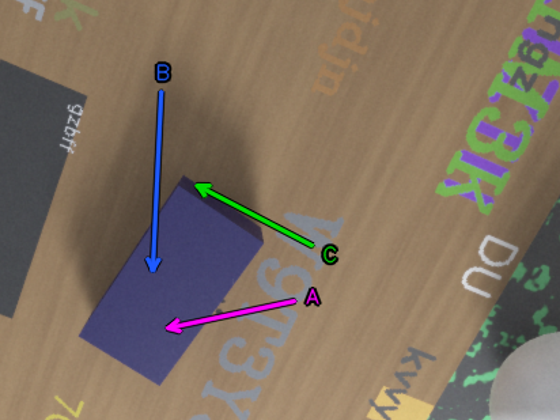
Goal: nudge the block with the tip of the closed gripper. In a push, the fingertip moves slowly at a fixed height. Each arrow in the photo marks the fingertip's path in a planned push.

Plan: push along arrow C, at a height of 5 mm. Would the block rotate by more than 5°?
Yes.
